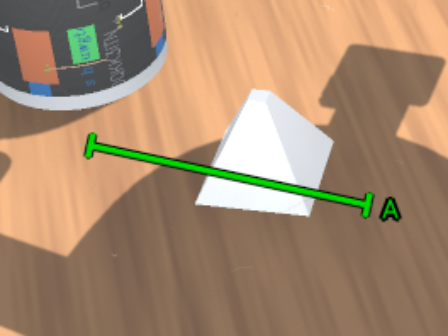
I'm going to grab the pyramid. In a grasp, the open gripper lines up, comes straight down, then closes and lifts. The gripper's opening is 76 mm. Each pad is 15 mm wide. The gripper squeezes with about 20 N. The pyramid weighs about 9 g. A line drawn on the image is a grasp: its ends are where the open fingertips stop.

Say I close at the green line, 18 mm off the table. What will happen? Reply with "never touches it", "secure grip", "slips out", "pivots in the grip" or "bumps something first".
never touches it
